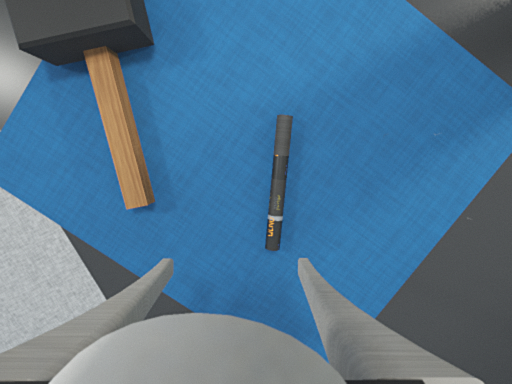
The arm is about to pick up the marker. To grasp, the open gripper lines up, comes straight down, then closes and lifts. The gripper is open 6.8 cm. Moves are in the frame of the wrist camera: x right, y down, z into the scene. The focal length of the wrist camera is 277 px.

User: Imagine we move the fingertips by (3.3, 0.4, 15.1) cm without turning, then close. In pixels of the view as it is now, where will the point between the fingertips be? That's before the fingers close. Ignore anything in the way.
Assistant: (276, 232)

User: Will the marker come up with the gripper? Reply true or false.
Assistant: true
